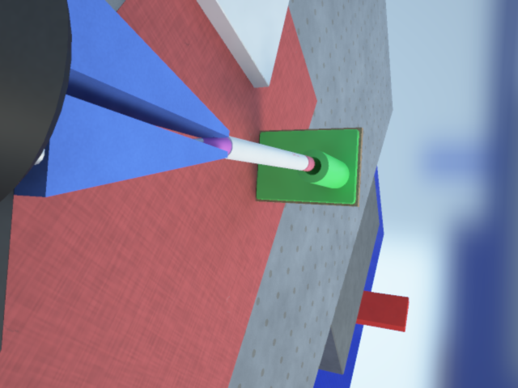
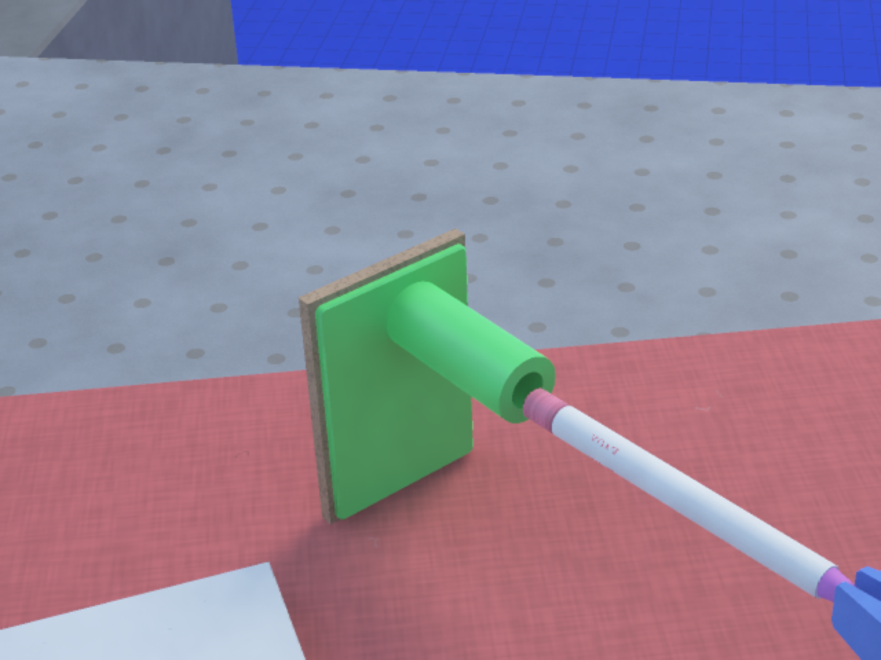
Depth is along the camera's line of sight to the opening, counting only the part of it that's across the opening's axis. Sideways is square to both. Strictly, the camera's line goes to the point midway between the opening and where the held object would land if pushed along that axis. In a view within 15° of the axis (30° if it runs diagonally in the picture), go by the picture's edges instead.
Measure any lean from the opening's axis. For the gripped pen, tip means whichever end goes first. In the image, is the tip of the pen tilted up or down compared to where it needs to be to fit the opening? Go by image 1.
up

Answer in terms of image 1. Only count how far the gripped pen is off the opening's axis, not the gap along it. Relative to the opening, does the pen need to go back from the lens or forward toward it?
Forward toward the lens, 2 mm.
